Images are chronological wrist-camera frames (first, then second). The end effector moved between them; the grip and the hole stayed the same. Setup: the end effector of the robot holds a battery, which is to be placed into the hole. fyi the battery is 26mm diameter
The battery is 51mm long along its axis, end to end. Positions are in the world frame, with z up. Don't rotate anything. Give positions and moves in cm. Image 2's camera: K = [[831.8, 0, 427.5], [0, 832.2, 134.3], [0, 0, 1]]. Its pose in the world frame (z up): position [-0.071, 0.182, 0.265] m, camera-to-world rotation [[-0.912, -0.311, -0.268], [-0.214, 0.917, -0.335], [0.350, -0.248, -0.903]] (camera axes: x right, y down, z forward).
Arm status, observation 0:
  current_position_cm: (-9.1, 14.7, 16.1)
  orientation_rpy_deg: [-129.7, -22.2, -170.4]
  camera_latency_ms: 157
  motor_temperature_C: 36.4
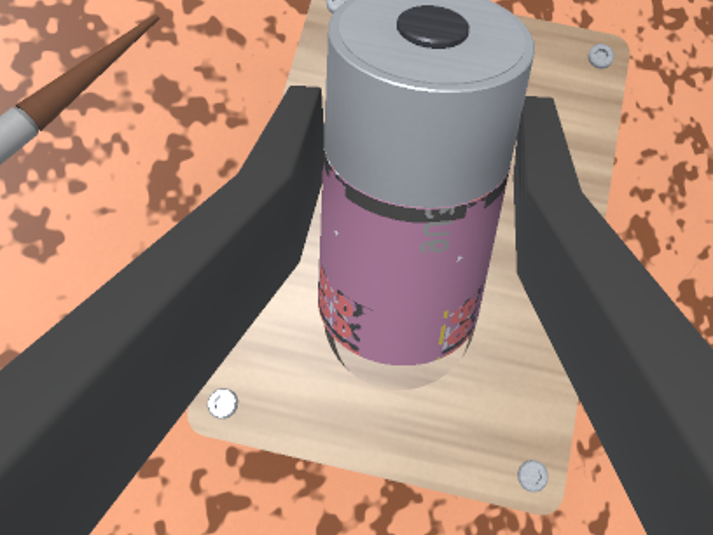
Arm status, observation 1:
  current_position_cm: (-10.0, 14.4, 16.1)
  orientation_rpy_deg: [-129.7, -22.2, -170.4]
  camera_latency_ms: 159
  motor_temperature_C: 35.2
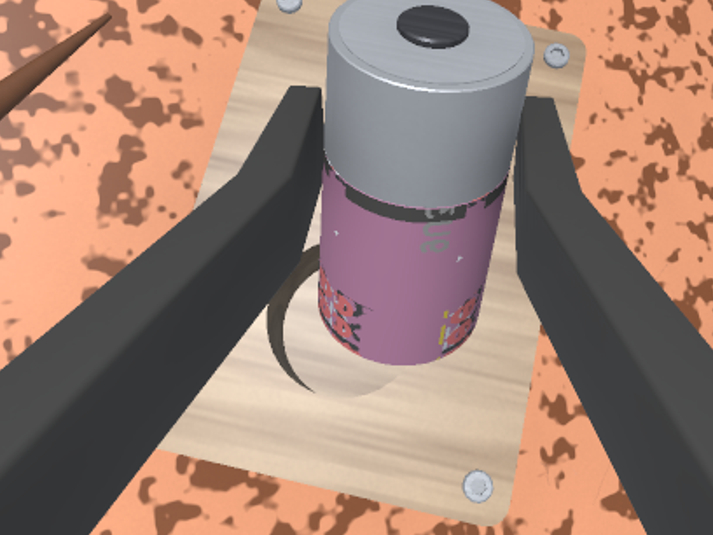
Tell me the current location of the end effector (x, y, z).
(-10.0, 14.4, 16.1)
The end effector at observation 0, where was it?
(-9.1, 14.7, 16.1)
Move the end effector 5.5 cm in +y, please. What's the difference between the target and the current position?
(0.0, 5.5, 0.0)
